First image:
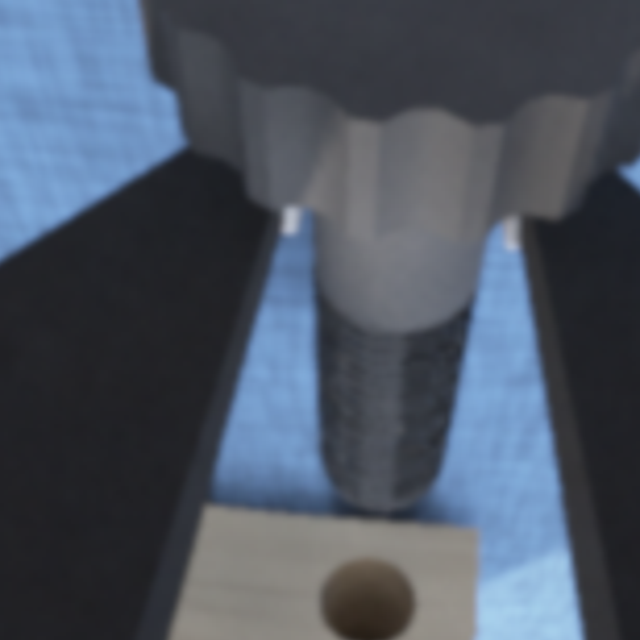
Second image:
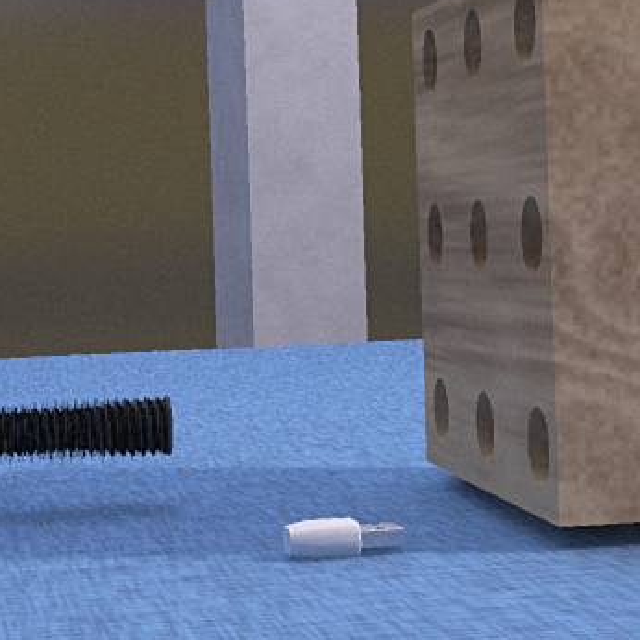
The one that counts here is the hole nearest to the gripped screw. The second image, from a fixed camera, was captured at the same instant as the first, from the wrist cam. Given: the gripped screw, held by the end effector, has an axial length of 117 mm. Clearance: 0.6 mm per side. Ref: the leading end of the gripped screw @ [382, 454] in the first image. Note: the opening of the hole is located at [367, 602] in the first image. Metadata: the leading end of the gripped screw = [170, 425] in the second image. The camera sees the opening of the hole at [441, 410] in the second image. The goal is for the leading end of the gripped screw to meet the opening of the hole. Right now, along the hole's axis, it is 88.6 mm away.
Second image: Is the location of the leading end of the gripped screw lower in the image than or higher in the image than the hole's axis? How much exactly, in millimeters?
0.5 mm lower
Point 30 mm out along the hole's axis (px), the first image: [371, 564]
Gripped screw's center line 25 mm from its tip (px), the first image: [387, 387]
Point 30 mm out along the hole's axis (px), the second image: [350, 414]
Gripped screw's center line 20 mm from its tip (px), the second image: [106, 428]
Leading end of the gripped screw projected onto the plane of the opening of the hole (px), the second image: [441, 411]
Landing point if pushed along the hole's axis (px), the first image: [367, 600]
